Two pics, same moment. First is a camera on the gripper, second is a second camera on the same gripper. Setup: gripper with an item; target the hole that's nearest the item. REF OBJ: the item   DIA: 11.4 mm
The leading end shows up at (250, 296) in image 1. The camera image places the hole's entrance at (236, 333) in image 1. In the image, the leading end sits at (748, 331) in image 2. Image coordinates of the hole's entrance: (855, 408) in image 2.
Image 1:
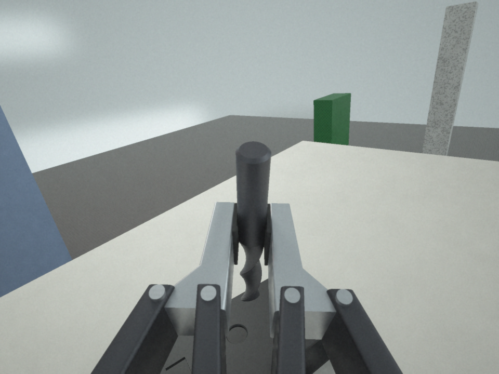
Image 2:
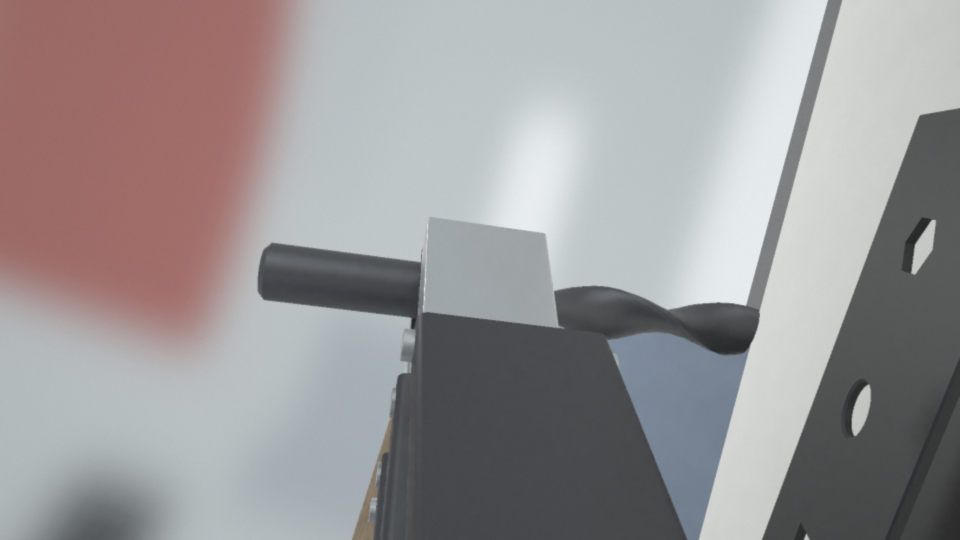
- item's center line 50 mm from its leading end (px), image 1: (251, 245)
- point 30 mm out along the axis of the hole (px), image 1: (230, 296)
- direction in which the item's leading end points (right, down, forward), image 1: [-0.01, 0.73, 0.69]
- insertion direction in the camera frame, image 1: [0.10, 0.90, 0.41]
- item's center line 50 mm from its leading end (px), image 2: (522, 303)
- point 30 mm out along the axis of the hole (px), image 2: (715, 366)
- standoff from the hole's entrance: 26.7 mm
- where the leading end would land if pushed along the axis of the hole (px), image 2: (878, 369)
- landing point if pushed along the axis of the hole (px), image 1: (254, 328)
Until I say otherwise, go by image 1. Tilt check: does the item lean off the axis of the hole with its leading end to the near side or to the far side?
far side
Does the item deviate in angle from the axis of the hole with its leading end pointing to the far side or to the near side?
far side
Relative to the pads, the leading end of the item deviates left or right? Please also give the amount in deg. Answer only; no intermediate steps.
0.0°
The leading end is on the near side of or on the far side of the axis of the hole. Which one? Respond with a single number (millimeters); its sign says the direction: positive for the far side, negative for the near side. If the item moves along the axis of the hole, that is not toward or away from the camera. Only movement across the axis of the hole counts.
0.7
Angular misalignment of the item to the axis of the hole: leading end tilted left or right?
left
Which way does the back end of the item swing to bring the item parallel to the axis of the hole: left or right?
left
